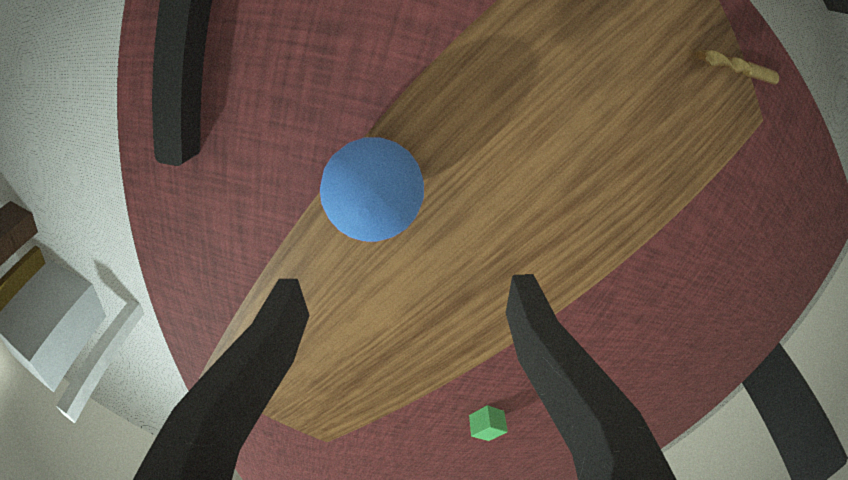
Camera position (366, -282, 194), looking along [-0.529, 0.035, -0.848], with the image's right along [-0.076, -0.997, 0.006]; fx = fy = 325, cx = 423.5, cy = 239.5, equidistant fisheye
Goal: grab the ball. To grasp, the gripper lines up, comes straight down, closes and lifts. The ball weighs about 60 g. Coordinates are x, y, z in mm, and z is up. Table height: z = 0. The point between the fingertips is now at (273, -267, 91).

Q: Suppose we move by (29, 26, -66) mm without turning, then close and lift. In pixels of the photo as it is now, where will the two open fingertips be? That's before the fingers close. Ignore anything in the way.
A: (285, 186) and (438, 179)

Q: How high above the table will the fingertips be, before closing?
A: 25 mm

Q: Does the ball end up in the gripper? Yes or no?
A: Yes

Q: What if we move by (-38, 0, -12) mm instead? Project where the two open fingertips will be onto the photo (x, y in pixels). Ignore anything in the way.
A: (331, 335) and (497, 332)

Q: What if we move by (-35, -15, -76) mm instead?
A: (370, 260) and (502, 257)

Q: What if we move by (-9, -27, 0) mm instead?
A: (366, 311) and (562, 304)

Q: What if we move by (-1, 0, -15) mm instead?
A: (313, 279) and (501, 276)
